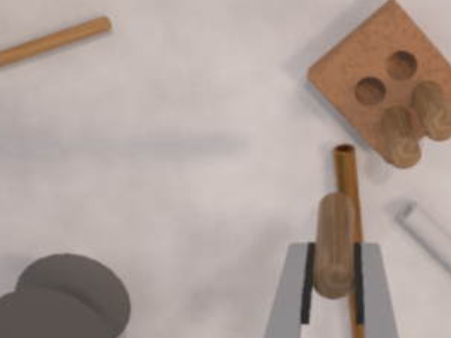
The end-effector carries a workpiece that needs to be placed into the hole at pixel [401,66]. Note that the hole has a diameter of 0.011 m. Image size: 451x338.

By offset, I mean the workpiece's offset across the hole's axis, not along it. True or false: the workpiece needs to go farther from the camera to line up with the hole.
False
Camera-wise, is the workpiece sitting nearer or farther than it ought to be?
farther
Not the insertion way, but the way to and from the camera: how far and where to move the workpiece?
33.4 mm closer to the camera
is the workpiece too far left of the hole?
yes
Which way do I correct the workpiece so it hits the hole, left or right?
right
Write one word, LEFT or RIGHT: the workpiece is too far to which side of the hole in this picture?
LEFT
